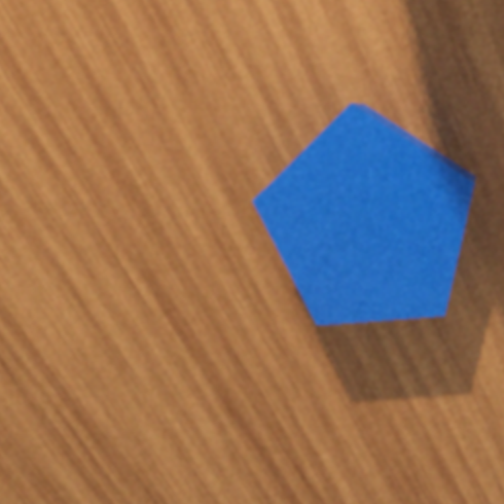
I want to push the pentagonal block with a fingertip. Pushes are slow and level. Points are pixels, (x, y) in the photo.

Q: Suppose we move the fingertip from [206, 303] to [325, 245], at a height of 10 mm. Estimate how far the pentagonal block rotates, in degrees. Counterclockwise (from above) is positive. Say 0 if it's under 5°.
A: 0
